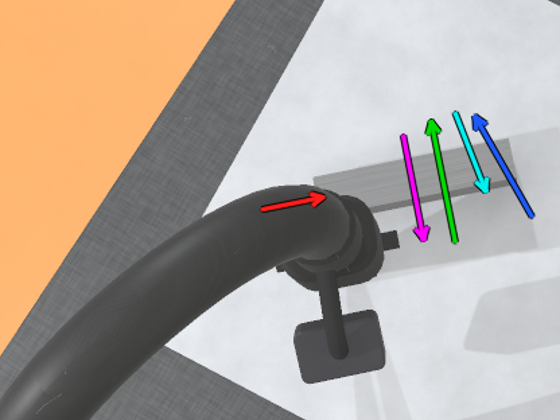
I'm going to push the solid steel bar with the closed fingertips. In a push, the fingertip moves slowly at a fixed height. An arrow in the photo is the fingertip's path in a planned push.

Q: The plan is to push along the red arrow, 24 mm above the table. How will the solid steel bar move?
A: It slides along with almost no turn.
